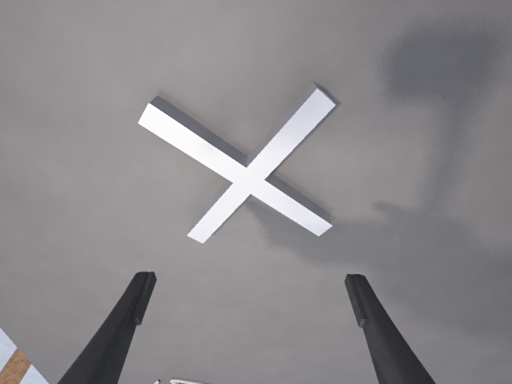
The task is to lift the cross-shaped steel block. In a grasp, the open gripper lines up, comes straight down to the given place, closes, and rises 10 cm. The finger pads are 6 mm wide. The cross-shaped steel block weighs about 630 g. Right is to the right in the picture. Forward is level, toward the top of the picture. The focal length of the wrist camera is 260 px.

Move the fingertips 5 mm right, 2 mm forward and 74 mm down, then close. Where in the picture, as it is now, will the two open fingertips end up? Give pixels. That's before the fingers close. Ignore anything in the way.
(196, 182) and (323, 184)

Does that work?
No.

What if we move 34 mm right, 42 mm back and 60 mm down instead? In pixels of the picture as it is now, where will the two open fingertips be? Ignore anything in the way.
(239, 242) and (356, 243)

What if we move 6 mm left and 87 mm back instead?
(177, 357) and (310, 358)

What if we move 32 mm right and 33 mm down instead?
(231, 225) and (386, 228)

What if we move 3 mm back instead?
(157, 279) and (343, 281)

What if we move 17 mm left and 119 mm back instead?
(168, 377) and (288, 377)

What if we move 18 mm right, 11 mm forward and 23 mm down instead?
(201, 223) and (372, 226)

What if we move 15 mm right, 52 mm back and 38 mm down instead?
(210, 275) and (335, 276)

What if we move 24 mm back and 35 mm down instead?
(182, 251) and (321, 253)
